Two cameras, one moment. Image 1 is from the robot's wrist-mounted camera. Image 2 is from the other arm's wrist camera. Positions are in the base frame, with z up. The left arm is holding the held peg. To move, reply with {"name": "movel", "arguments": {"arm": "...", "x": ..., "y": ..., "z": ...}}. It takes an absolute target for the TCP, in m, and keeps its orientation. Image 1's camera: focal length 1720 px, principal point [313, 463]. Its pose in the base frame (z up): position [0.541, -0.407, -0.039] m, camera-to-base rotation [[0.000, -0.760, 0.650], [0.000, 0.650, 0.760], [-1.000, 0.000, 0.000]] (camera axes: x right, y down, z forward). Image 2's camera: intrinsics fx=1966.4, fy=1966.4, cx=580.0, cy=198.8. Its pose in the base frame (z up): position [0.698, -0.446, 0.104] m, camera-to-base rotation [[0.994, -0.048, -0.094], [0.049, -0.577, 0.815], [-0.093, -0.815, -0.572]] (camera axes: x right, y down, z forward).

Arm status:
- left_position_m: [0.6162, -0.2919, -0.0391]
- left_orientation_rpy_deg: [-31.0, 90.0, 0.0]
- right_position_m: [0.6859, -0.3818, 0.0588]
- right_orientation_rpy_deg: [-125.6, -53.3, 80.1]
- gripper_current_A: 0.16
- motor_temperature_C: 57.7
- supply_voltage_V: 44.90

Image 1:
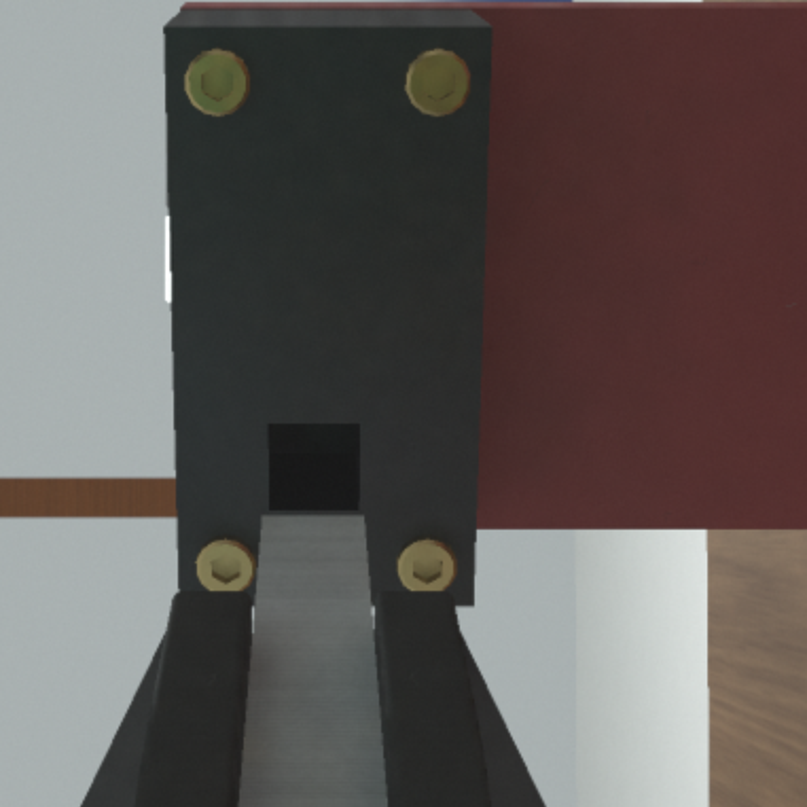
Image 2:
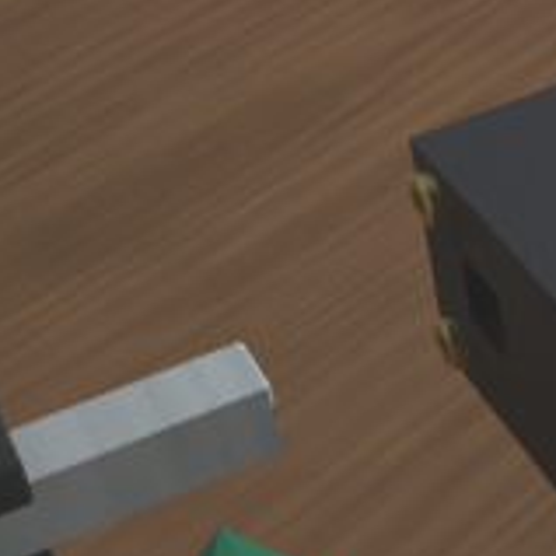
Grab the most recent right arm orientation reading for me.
[-125.6, -53.3, 80.1]

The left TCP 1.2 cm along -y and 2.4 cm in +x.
{"name": "movel", "arguments": {"arm": "left", "x": 0.6402, "y": -0.3039, "z": -0.0391}}
